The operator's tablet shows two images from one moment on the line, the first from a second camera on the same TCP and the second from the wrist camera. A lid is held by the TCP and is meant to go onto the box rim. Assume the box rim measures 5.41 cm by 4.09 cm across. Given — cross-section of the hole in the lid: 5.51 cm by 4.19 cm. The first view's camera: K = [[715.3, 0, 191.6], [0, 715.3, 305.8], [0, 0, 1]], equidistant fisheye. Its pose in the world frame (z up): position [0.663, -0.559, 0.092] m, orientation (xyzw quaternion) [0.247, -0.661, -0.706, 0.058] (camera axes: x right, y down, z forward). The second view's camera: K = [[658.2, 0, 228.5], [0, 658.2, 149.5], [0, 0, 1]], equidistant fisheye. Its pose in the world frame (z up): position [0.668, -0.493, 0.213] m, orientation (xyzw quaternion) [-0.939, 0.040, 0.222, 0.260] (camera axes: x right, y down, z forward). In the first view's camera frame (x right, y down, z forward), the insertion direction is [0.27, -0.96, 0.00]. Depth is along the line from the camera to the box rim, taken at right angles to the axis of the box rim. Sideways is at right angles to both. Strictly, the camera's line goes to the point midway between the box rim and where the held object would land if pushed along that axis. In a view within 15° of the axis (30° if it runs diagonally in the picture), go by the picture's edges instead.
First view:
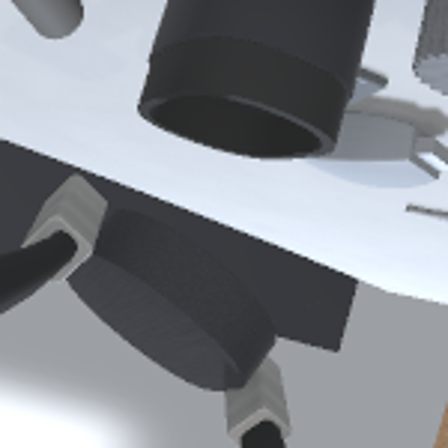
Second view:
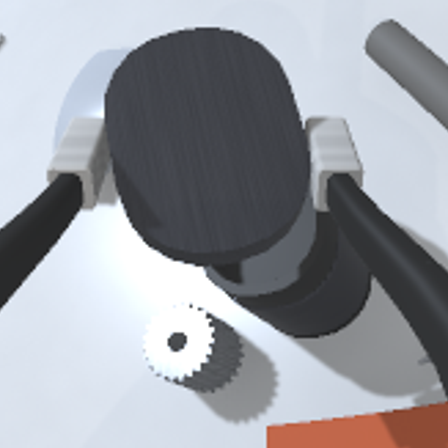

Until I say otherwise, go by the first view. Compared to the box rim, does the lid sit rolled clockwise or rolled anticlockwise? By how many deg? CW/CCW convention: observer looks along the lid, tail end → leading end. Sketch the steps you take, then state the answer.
Across its leading end, its midline runs from [101, 221] to [254, 349]
Matched to the box rim, that would run from [108, 217] to [244, 349]
So it's rolled about 14° anticlockwise
Answer: anticlockwise, 14°

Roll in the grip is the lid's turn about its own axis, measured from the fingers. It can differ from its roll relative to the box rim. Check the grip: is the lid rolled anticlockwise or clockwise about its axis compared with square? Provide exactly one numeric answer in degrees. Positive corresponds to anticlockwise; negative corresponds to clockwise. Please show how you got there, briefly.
Across its leading end, its midline runs from [101, 221] to [254, 349]
Square in the fingers, that would run from [107, 218] to [245, 349]
So it's rolled about 13° anticlockwise
Answer: 13

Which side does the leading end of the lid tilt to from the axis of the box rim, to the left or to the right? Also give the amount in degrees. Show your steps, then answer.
Leading end at [179, 286]
10 mm back along its center line: [153, 320]
If it were straight, that would be at [167, 328]
The difference has a component of 16.0 px to the left
At about 4.44 px/mm, that's 16.0 / 4.44 = 3.6 mm
Its tail end leans asin(3.6 / 10) = 21° that way, so its leading end points to the right
Answer: right, 21°

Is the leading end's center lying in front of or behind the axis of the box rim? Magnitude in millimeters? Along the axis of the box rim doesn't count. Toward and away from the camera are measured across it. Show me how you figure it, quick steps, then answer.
The first view: leading end at [179, 286], box rim at [231, 129]
The second view: leading end at [206, 152], box rim at [259, 209]
Let g be the gap along the axis, d the offset away from the first view's camera, and s the offset to the right in the first view
s ≈ -1.6 mm
In the first view it looks 37.3 mm out along the axis: 0.97 g + 0.25 d = 37.3
In the second view it looks 19.5 mm out along the axis: 0.56 g + 0.79 d + 0.24 s = 19.5
Solving: g = 39.1 mm, d = -2.6 mm
Answer: in front, 2.6 mm

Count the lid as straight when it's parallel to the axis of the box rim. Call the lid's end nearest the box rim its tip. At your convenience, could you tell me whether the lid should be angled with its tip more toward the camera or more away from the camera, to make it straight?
Toward

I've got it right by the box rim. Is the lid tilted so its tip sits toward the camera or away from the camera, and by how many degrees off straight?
Tip away from the camera, 17°
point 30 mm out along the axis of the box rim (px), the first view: [197, 250]
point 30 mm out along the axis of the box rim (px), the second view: [214, 163]
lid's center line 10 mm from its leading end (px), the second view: [205, 134]
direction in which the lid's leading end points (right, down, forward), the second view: [0.00, 0.42, 0.91]
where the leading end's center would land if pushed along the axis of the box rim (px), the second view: [267, 213]
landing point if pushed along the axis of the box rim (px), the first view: [225, 124]
